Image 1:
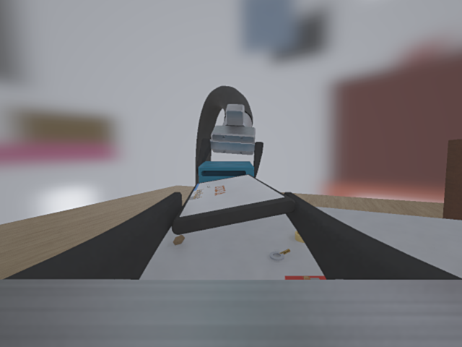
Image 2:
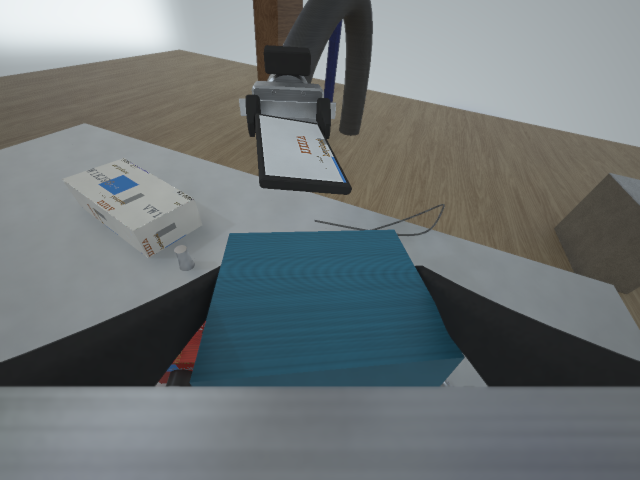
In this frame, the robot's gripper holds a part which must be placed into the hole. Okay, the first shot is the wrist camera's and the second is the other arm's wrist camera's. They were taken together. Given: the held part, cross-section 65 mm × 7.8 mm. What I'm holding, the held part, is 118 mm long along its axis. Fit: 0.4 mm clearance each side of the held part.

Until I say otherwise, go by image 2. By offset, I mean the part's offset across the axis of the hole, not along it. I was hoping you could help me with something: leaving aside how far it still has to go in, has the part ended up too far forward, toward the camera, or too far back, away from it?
forward

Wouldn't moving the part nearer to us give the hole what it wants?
No

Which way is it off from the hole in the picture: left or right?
Left

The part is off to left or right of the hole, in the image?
Left

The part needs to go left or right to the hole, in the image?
Right

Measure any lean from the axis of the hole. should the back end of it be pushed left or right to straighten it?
right

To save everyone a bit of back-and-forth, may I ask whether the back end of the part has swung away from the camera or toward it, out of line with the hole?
Toward
